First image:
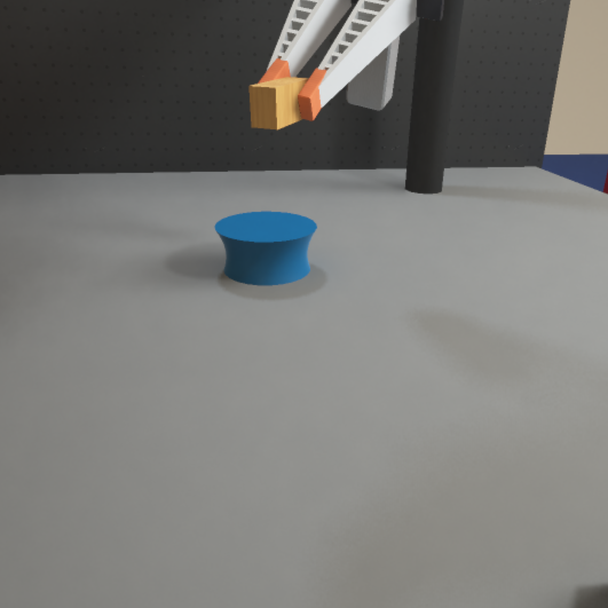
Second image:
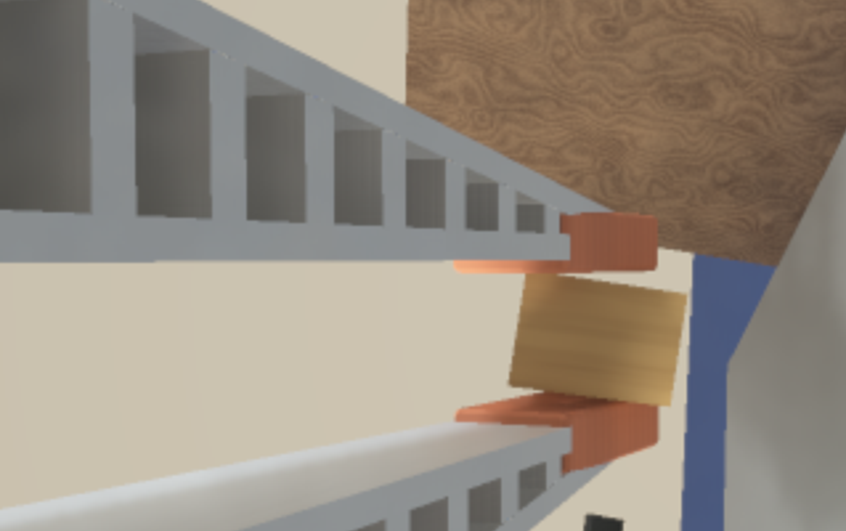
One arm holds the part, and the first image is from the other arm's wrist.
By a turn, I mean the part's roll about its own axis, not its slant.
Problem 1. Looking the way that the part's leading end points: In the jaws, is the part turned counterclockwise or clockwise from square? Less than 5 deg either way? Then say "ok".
Clockwise
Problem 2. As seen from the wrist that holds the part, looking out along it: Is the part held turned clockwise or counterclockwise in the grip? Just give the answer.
Clockwise
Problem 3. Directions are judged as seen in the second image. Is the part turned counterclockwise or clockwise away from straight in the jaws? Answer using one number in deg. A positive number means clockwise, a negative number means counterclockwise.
9
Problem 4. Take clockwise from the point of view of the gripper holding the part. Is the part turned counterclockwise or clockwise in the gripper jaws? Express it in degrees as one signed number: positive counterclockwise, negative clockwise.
-9
